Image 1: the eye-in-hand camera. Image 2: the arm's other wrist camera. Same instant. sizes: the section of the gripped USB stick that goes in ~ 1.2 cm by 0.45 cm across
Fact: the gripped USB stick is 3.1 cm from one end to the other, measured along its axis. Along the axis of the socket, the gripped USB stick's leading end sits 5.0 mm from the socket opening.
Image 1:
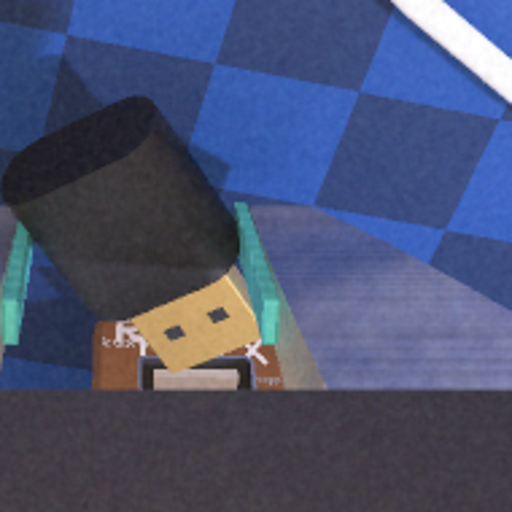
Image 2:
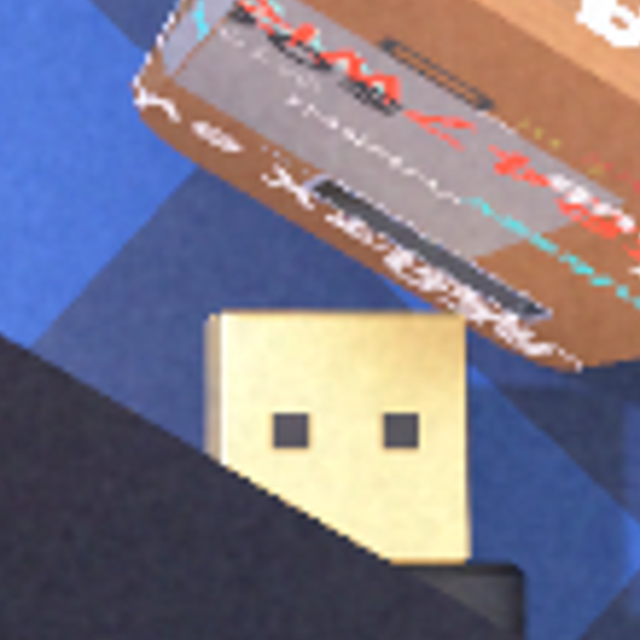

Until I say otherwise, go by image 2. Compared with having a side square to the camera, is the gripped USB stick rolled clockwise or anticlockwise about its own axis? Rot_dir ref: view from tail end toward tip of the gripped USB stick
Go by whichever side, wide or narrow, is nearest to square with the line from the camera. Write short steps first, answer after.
Across its tip, its midline runs from [212, 313] to [457, 315]
Square to the camera, that would run from [211, 315] to [460, 313]
So it's rolled about 11° clockwise
Answer: Clockwise

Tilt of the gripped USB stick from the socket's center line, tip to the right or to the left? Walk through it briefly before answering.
Tip at [335, 314]
10 mm back along its center line: [337, 522]
If it were straight, that would be at [234, 494]
The difference has a component of 103.6 px to the right
At about 20.85 px/mm, that's 103.6 / 20.85 = 5.0 mm
Its tail end leans asin(5.0 / 10) = 30° that way, so its tip points to the left
Answer: Left

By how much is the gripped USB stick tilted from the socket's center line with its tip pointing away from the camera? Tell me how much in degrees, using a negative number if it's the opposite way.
-5

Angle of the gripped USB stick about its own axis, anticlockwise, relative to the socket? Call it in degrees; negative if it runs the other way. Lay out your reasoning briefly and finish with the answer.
Across its tip, its midline runs from [212, 313] to [457, 315]
Matched to the socket, that would run from [212, 313] to [456, 315]
So it's rolled about 1° anticlockwise
Answer: 1

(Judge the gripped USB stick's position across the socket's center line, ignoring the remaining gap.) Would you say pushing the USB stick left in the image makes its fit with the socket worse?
Yes

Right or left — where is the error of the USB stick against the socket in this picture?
Left
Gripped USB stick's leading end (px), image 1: [219, 342]
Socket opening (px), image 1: [196, 374]
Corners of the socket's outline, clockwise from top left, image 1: [141, 358], [249, 358], [253, 390], [141, 390]
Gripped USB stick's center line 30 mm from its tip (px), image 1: [79, 153]
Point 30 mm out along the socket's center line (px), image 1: [208, 161]
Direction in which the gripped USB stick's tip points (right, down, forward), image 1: [0.50, 0.70, 0.50]
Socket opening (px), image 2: [426, 250]
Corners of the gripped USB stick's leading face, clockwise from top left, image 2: [205, 317], [219, 310], [468, 312], [446, 319]
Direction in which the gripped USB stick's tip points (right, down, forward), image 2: [-0.01, -1.00, 0.02]
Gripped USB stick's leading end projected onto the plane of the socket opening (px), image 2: [386, 225]
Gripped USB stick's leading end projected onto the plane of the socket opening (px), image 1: [216, 374]

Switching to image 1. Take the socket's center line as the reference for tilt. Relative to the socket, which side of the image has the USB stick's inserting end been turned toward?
Right

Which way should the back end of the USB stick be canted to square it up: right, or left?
It should be canted right.
